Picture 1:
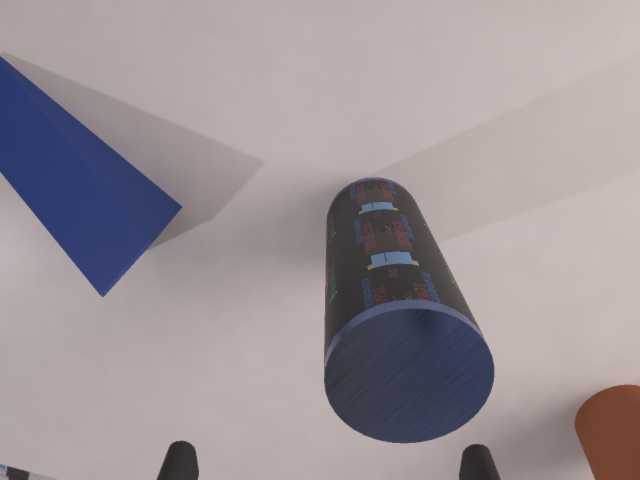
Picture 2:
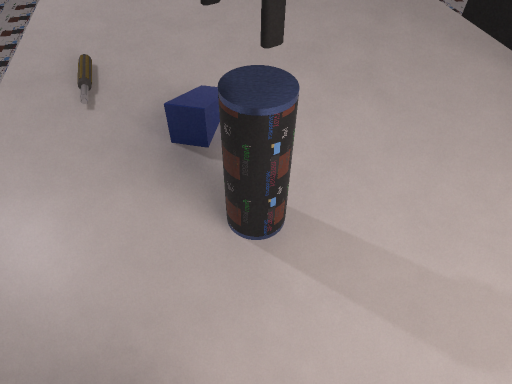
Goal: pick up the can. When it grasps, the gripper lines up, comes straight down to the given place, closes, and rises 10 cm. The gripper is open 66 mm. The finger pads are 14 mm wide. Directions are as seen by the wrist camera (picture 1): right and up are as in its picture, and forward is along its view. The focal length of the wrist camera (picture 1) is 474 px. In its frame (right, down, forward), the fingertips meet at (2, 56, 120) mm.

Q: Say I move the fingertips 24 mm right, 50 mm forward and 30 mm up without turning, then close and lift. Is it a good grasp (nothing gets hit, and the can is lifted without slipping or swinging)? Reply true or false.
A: true

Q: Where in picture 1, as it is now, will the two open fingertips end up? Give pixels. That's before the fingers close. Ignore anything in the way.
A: (301, 311) and (486, 312)

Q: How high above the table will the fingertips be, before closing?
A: 107 mm

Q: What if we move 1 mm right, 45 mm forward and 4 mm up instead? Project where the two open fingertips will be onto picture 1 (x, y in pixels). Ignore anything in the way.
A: (235, 387) and (425, 389)

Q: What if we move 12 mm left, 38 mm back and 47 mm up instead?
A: (70, 289) and (453, 291)

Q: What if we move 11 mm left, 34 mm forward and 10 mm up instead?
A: (192, 380) and (395, 382)

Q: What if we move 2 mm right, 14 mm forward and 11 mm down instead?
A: (218, 474) and (451, 476)

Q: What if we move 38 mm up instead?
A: (198, 307) and (459, 309)

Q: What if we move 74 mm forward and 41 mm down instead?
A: (244, 474) and (406, 476)

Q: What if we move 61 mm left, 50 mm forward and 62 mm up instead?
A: (64, 221) and (247, 222)
